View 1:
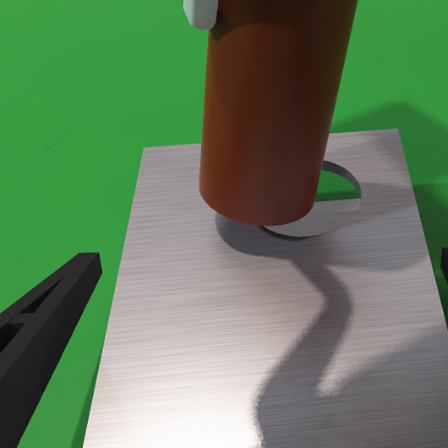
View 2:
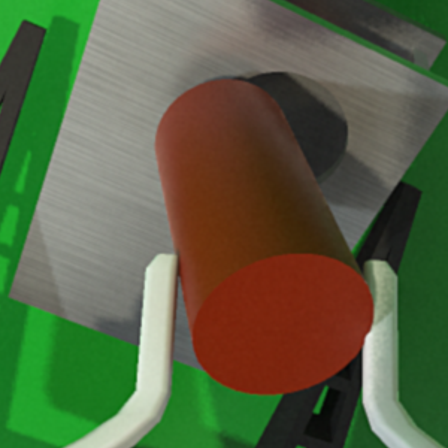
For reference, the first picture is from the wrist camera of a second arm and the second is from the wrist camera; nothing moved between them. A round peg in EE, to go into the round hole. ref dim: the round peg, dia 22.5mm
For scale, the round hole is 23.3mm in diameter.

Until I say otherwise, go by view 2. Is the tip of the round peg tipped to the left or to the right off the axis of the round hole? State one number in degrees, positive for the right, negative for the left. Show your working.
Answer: Tip at (222, 144)
30 mm back along its center line: (256, 247)
If it were straight, that would be at (196, 250)
The difference has a component of 58.7 px to the right
At about 7.26 px/mm, that's 58.7 / 7.26 = 8.1 mm
Its back end leans asin(8.1 / 30) = 16° that way, so its tip points to the left
Answer: -16
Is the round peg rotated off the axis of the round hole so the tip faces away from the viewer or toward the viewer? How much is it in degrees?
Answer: Away, 3°
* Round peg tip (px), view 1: (258, 189)
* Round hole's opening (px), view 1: (305, 195)
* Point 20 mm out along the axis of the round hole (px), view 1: (296, 114)
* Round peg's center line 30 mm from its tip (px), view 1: (278, 41)
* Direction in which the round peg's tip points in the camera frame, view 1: [-0.23, 0.75, 0.63]
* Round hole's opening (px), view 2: (279, 136)
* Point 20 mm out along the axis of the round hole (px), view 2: (271, 199)
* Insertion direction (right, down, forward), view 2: [0.11, -0.65, 0.75]
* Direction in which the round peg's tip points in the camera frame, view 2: [-0.17, -0.64, 0.75]
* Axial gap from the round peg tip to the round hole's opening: 5.2 mm
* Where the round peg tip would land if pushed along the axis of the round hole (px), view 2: (225, 129)
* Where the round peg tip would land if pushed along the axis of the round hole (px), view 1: (261, 208)
